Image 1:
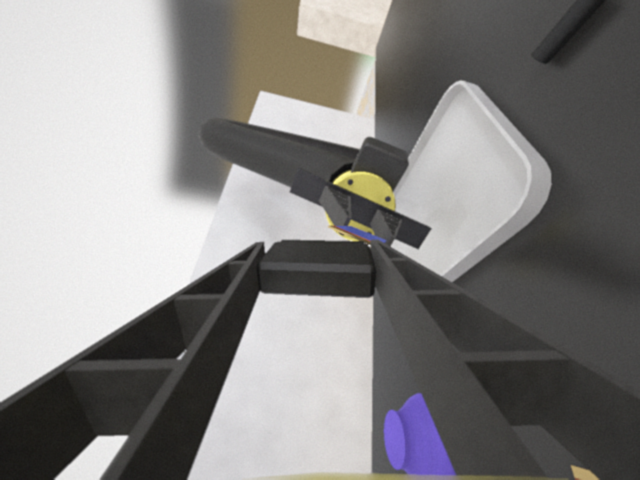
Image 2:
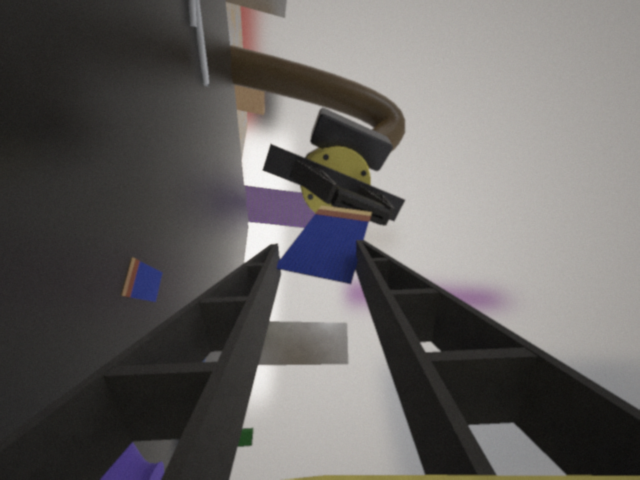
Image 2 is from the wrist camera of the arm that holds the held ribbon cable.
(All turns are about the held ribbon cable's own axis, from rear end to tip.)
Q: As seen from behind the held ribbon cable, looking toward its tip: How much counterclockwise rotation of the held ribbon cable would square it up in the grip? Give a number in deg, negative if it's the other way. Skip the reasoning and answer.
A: 3
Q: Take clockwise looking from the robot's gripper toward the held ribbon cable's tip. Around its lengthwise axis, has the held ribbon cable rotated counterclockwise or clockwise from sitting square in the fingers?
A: Clockwise
